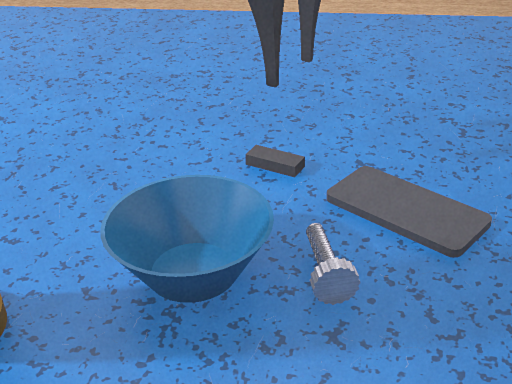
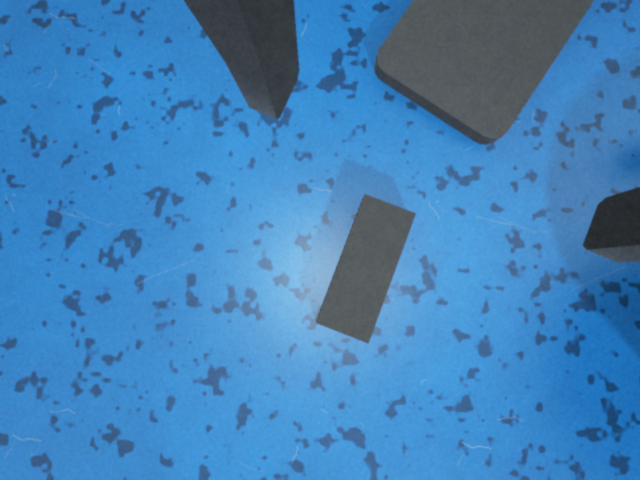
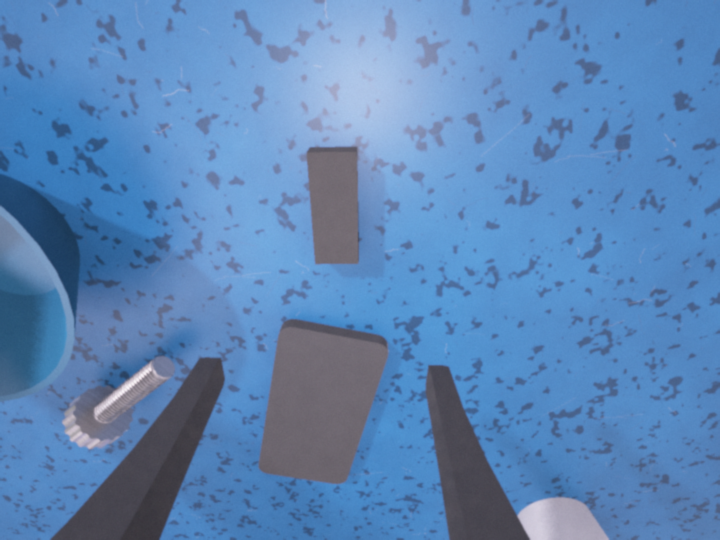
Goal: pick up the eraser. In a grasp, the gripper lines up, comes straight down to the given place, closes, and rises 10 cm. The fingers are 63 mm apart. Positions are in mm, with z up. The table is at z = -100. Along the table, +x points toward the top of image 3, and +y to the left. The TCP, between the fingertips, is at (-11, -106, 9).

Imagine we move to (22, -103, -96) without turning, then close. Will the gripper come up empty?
No.

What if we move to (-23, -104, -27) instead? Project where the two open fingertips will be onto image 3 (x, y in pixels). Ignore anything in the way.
(252, 327) and (407, 332)

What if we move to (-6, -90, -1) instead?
(181, 333) and (374, 339)
